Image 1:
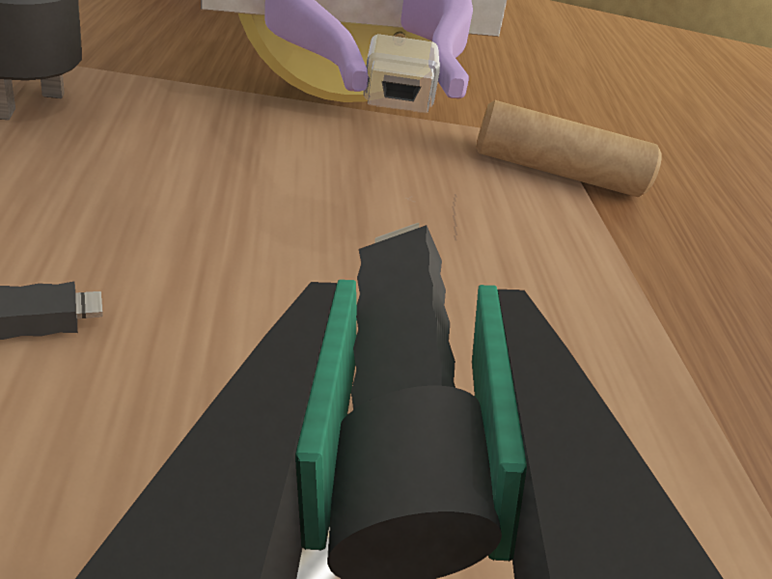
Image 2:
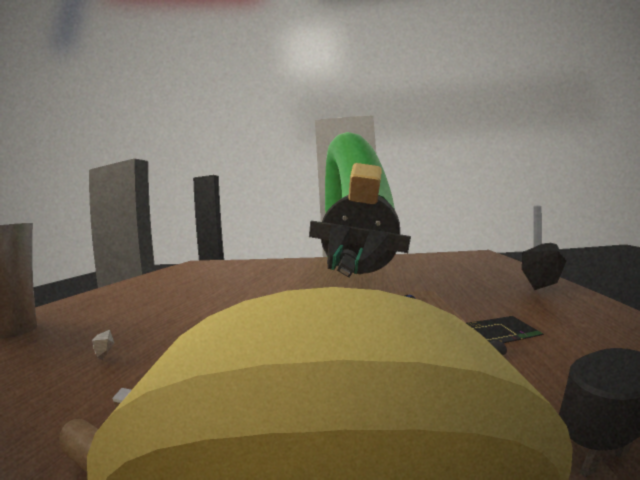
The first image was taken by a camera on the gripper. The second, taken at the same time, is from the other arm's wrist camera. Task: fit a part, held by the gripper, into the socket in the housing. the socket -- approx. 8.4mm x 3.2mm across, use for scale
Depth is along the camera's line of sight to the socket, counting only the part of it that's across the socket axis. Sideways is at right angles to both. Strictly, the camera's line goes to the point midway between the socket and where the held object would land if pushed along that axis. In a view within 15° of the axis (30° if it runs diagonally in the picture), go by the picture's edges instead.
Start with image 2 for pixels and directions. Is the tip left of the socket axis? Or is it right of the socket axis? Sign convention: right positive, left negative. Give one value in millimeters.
-1

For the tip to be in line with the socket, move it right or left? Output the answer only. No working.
right

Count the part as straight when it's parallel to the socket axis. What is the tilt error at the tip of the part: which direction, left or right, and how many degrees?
Right, 2°

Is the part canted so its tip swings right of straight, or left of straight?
Right

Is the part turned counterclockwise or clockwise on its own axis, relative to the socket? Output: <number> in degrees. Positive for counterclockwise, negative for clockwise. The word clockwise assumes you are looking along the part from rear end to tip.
30

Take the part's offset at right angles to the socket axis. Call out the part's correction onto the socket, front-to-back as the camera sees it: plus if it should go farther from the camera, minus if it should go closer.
-1 mm

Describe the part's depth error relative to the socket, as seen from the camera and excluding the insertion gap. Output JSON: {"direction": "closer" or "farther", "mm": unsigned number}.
{"direction": "farther", "mm": 1}

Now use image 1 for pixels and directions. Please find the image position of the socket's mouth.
(400, 91)

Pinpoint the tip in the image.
(399, 235)

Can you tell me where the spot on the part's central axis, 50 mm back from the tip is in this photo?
(411, 511)

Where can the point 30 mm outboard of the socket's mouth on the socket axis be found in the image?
(396, 143)

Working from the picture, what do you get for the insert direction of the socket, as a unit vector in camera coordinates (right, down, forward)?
[0.04, -0.56, 0.82]

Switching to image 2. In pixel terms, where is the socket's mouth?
(330, 304)

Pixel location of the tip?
(344, 272)

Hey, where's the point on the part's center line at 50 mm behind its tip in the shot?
(349, 257)

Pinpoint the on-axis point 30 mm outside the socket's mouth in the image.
(339, 287)

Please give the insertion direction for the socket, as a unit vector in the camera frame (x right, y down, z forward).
[-0.20, 0.16, -0.97]

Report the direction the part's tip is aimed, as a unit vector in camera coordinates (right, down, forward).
[-0.16, 0.16, -0.97]

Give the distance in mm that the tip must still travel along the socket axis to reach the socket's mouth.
65 mm

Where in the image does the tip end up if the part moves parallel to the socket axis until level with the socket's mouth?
(327, 304)

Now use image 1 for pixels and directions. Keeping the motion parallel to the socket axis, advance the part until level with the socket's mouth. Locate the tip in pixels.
(406, 92)

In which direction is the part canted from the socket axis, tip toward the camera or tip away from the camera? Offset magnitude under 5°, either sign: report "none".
none
